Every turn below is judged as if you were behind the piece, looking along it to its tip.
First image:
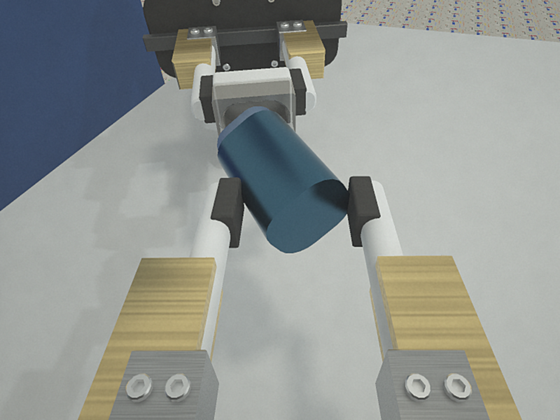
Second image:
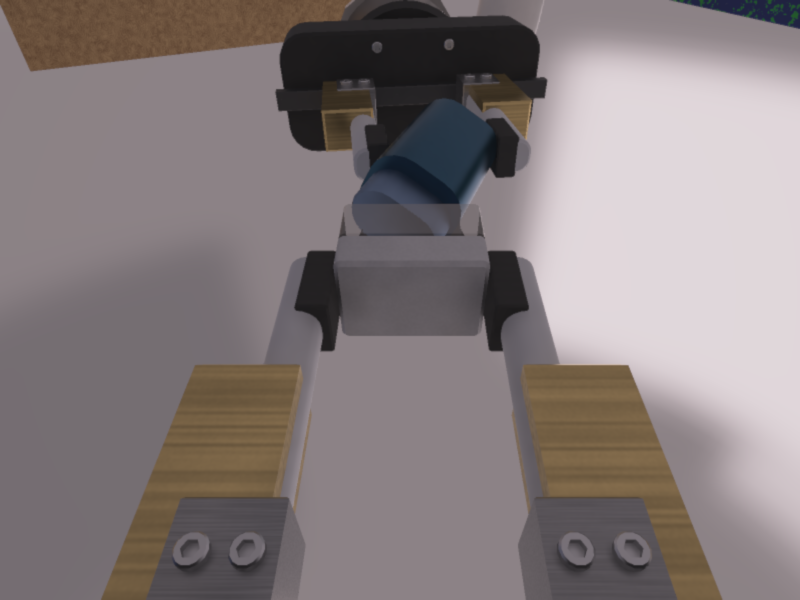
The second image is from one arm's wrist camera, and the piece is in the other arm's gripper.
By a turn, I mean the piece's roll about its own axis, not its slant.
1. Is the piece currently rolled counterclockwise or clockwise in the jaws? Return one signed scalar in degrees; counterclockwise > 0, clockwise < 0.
28
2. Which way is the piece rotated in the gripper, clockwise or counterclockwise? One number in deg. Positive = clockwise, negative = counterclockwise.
-28
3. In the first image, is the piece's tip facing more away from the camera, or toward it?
away
